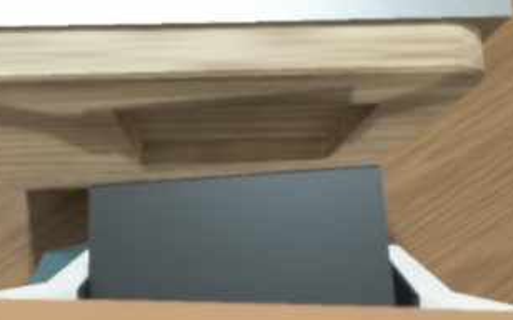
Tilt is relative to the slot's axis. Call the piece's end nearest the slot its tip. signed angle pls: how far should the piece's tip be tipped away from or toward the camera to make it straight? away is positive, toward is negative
-3°
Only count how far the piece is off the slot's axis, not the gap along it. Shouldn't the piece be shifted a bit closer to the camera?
No
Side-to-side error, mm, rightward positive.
1 mm
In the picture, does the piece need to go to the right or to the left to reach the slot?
It needs to go to the left.
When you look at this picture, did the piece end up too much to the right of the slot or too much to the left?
right
